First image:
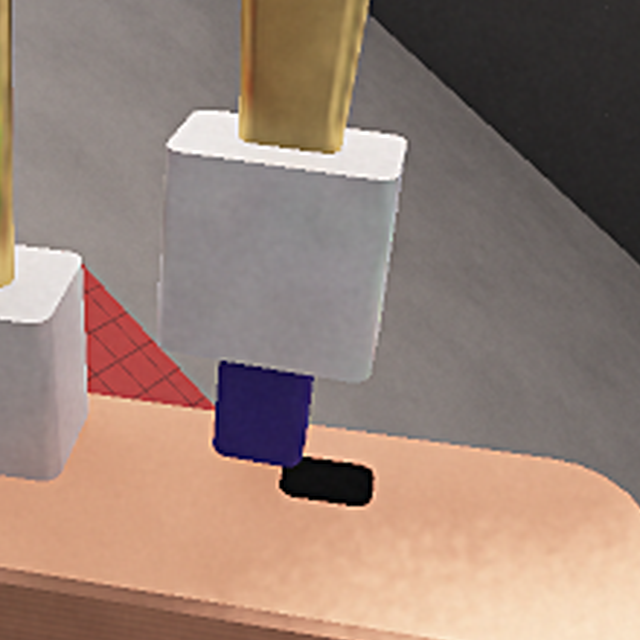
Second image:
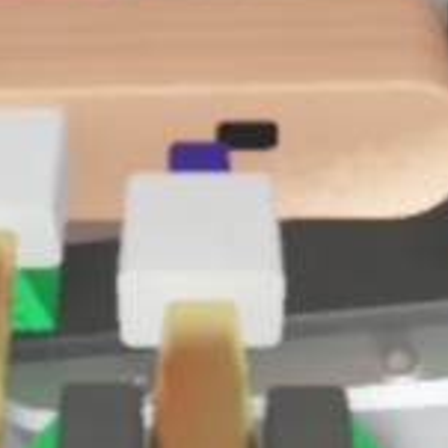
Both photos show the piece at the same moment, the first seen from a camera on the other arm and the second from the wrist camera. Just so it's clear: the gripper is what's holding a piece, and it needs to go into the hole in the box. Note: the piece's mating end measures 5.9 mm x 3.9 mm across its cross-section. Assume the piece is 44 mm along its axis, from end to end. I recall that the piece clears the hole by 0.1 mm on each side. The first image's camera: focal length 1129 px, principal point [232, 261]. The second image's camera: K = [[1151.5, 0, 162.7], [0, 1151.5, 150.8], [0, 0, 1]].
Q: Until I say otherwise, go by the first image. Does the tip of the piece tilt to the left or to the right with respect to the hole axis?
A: left
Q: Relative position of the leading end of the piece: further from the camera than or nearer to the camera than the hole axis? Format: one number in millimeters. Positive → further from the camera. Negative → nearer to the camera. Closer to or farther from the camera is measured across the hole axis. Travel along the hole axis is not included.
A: 0.1
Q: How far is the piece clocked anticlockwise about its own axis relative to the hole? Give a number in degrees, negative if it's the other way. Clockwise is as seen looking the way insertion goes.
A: -1.9
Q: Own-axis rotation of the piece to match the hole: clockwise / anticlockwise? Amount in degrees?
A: anticlockwise, 1.9 degrees
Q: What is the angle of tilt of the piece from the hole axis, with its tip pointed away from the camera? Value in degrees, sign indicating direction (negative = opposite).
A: -7.5
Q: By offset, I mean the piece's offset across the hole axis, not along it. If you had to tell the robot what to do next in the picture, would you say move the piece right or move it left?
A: I'd say move it right.
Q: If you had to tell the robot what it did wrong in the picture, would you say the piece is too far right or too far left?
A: I'd say it's too far left.
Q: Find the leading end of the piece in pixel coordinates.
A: [259, 446]
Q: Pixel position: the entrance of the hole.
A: [327, 480]
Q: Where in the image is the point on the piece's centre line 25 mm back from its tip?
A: [296, 78]
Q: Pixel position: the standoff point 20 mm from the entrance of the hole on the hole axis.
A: [353, 221]
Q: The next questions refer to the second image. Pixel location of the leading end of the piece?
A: [199, 155]
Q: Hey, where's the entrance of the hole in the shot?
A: [247, 135]
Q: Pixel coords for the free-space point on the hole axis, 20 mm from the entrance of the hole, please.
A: [251, 296]
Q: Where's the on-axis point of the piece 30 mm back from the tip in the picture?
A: [201, 391]
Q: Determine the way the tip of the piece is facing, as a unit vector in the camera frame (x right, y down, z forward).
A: [0.02, -0.59, 0.81]
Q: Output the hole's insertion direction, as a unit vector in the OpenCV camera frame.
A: [0.03, -0.69, 0.72]
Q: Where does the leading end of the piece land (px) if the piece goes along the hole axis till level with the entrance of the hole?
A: [199, 139]
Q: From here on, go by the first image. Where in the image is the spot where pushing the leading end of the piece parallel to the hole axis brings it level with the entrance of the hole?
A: [257, 473]
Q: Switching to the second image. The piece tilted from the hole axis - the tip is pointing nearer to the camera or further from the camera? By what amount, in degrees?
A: further, 7.6 degrees
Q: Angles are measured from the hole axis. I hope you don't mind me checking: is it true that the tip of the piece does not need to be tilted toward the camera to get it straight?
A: No
